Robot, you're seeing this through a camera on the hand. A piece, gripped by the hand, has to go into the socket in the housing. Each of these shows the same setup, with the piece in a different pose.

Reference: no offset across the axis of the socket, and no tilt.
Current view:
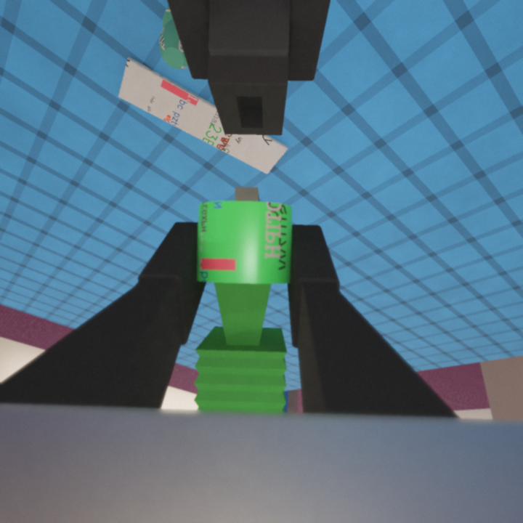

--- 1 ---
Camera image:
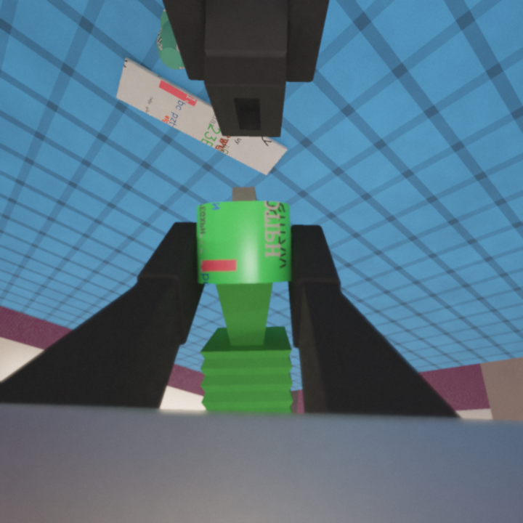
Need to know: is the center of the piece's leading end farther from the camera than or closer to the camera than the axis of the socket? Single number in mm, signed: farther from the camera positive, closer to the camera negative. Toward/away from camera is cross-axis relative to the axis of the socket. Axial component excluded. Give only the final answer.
2

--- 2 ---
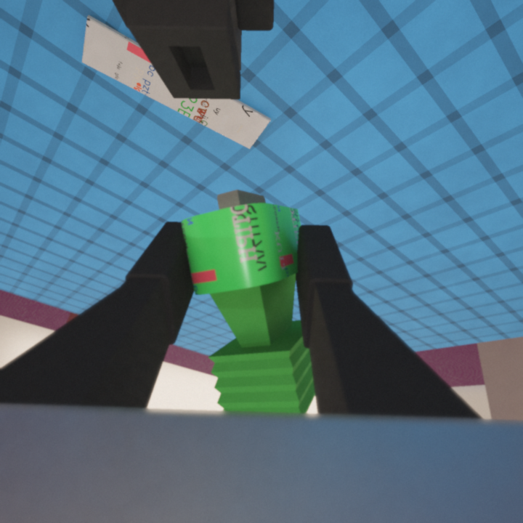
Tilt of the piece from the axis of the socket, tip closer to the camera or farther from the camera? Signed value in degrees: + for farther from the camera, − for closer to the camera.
3
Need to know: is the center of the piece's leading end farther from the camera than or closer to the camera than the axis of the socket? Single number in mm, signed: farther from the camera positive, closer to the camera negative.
15

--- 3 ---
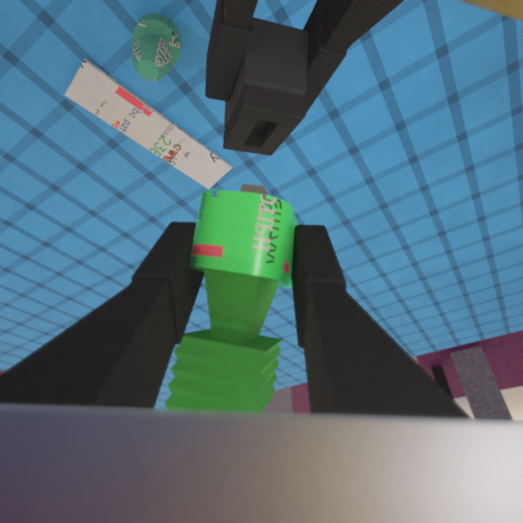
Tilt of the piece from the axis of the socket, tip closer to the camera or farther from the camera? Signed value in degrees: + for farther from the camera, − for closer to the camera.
1
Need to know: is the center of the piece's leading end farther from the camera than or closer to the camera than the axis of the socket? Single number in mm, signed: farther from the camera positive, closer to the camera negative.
-17
